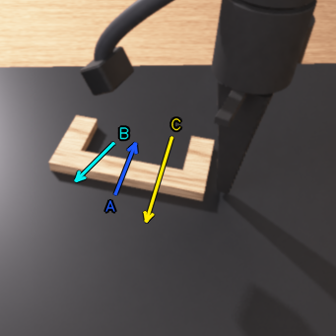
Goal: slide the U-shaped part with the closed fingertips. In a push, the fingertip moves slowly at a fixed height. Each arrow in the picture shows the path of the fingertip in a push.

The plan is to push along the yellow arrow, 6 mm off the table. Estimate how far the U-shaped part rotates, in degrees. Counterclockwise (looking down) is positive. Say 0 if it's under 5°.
-37
